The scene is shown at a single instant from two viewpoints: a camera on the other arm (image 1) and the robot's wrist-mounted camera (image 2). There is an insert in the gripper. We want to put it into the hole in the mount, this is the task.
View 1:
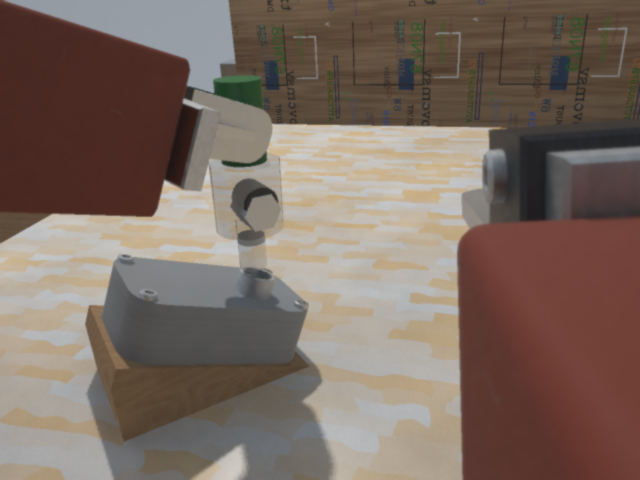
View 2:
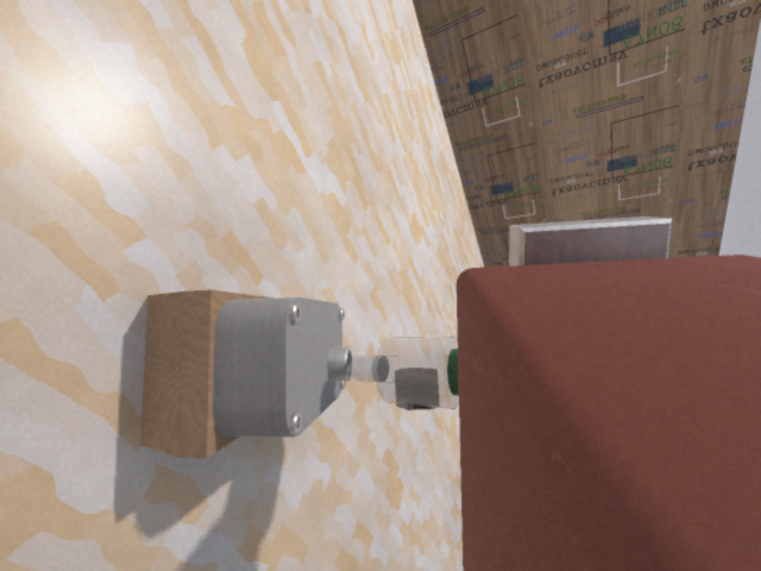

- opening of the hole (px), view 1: (258, 273)
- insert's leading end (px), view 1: (253, 265)
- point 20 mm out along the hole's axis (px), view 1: (271, 227)
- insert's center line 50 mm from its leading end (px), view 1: (243, 144)
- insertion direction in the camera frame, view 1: [-0.29, 0.93, 0.22]
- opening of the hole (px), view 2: (349, 363)
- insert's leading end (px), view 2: (355, 367)
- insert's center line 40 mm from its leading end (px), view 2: (444, 371)
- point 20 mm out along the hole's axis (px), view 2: (393, 363)
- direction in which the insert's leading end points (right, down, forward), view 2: [-0.87, 0.09, 0.48]
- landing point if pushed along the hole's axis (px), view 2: (347, 367)
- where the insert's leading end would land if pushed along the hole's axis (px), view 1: (251, 273)

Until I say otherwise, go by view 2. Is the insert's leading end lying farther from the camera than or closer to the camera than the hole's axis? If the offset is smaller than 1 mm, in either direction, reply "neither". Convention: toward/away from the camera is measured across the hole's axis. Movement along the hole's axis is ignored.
closer

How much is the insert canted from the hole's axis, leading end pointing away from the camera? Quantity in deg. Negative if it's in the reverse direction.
21

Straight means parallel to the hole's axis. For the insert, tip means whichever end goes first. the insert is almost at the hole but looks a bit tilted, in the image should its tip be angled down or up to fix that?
its tip should be angled down.

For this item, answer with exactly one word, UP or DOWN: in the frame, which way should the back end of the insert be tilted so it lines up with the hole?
UP

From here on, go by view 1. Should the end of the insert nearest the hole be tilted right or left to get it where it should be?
left

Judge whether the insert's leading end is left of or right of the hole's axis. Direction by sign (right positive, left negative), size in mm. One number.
-2.7

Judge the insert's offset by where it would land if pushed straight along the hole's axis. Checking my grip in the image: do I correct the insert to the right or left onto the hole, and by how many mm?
Right, 2.7 mm
